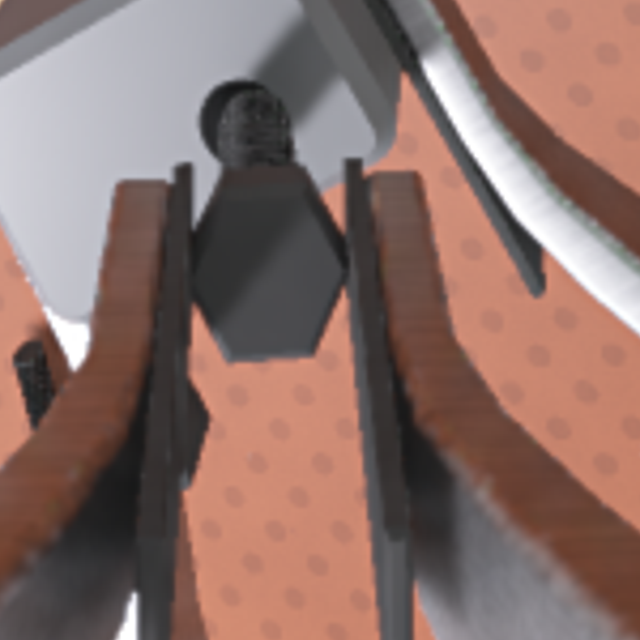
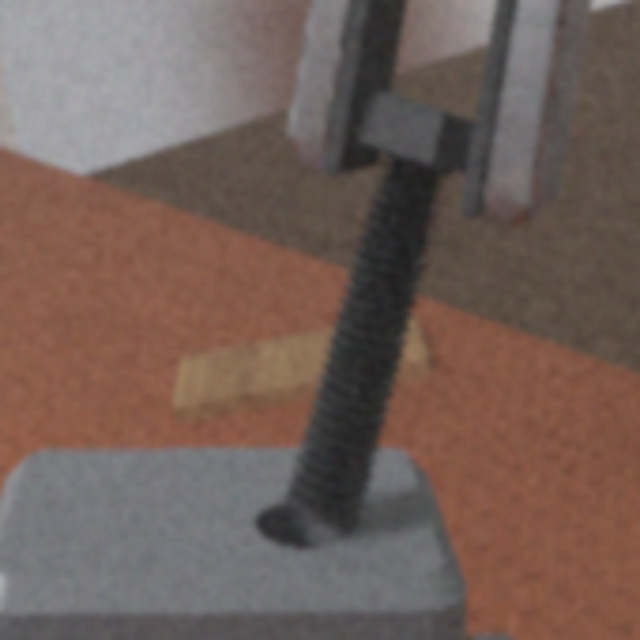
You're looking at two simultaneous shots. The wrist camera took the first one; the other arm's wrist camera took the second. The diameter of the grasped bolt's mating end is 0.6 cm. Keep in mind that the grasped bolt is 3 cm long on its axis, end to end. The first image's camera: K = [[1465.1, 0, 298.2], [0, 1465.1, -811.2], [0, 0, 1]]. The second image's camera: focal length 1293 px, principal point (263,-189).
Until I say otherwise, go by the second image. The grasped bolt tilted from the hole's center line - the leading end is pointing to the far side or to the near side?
near side
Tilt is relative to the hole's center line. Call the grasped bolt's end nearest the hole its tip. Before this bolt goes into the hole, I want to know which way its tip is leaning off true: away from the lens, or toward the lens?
Toward the lens
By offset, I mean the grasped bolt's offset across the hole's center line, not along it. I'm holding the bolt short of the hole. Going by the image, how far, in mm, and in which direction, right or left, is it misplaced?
1.3 mm, right
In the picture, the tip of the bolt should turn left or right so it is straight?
right
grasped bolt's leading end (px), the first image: (255,128)
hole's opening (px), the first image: (242,124)
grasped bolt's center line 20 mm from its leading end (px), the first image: (262,215)
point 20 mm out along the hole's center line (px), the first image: (194,296)
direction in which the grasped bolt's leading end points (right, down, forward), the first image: [-0.05, 0.31, 0.95]
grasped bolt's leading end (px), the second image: (321,512)
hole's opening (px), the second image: (304,523)
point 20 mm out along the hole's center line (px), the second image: (305,247)
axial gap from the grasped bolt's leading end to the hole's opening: 1.0 mm
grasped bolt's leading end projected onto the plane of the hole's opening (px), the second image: (321,526)
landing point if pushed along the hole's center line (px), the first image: (257,121)
